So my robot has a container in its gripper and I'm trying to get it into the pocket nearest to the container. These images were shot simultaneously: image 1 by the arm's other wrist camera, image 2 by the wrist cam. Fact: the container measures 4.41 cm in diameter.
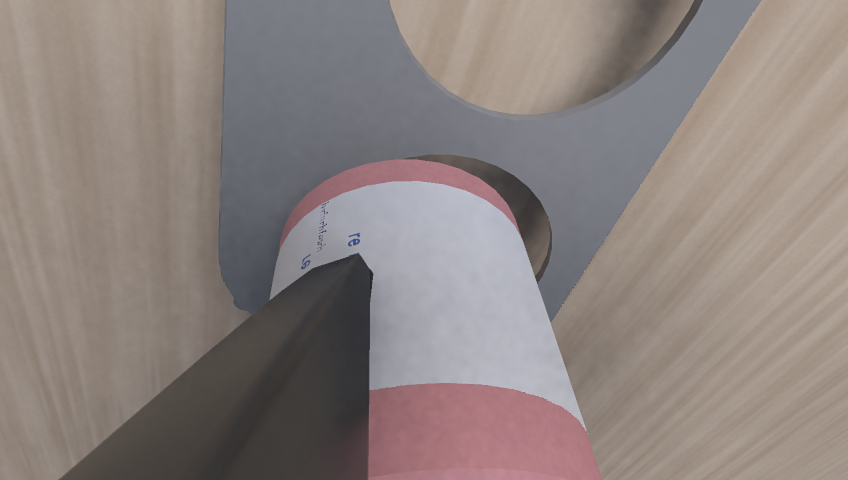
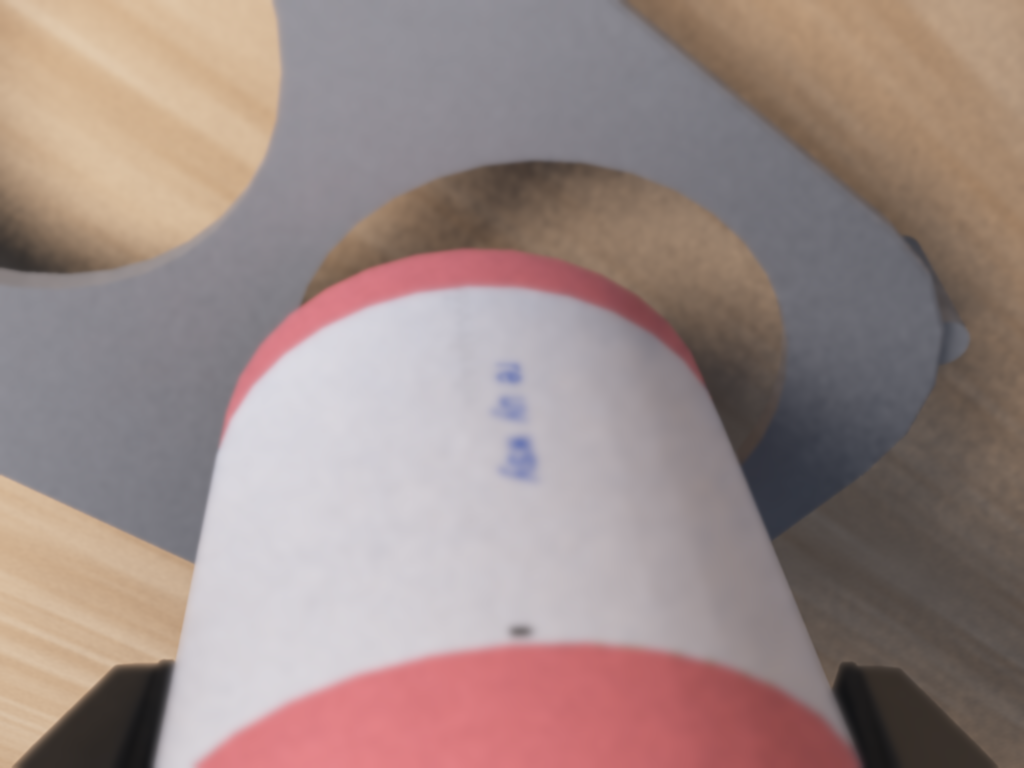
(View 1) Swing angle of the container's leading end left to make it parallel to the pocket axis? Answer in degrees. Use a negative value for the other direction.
-5.0
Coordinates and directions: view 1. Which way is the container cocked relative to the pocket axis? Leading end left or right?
left
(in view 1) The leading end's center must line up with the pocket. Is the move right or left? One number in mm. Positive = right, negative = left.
7.1
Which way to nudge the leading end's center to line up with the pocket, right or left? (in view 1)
right
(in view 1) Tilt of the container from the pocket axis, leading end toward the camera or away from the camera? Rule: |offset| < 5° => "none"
none
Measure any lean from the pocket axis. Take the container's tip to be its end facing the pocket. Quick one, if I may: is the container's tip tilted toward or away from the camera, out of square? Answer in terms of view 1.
Toward
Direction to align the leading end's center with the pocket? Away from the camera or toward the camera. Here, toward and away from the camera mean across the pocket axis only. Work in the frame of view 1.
away
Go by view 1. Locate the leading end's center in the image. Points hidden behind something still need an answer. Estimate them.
[401, 251]
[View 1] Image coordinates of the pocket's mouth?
[437, 254]
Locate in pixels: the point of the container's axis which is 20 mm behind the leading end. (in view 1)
[407, 337]
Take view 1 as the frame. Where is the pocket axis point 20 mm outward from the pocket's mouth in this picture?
[439, 331]
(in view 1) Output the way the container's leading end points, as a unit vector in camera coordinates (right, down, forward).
[-0.09, -0.68, 0.73]
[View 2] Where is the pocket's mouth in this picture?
[538, 383]
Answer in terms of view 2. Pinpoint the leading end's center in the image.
[470, 449]
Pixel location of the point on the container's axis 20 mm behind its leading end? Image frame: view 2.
[486, 613]
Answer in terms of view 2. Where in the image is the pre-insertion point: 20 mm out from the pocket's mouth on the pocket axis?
[542, 546]
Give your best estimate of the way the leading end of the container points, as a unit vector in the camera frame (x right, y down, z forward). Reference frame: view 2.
[-0.09, -0.59, 0.81]
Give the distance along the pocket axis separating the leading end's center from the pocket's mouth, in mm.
3.5
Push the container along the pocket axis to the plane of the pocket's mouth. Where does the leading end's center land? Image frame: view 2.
[471, 424]
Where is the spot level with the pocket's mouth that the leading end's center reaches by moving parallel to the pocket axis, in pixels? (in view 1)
[401, 239]
